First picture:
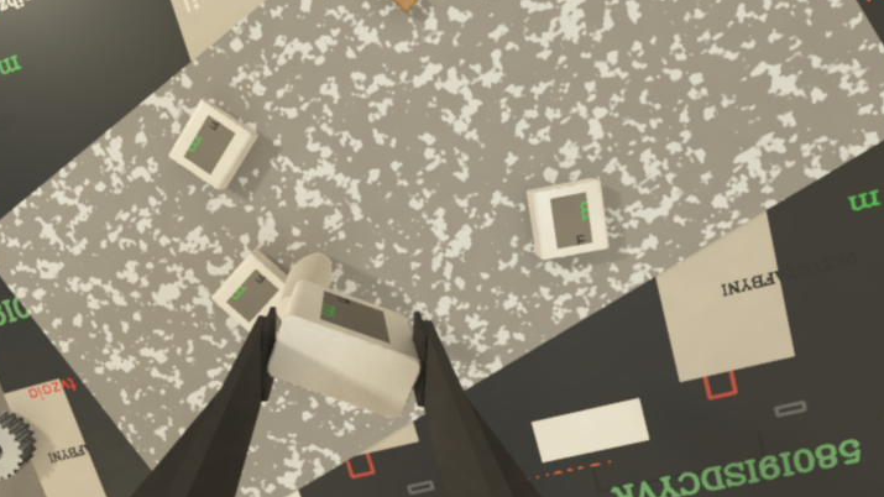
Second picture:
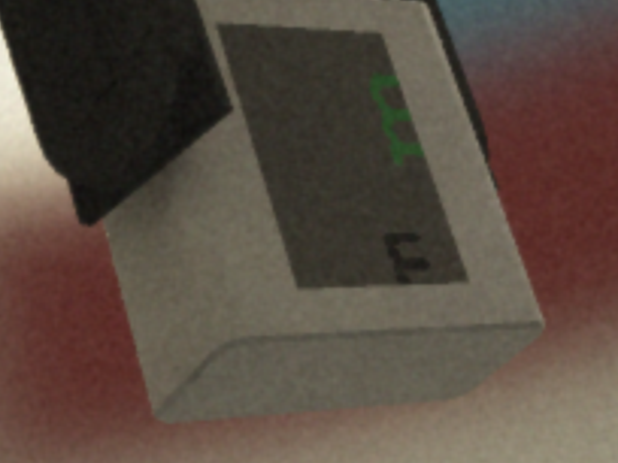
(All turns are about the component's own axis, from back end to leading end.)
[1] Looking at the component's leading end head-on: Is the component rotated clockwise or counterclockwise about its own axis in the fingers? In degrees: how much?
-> counterclockwise, 19°

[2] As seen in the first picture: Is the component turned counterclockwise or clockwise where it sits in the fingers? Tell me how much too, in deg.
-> clockwise, 19°

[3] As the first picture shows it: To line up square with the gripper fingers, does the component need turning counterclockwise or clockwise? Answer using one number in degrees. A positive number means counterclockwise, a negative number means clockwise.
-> 19
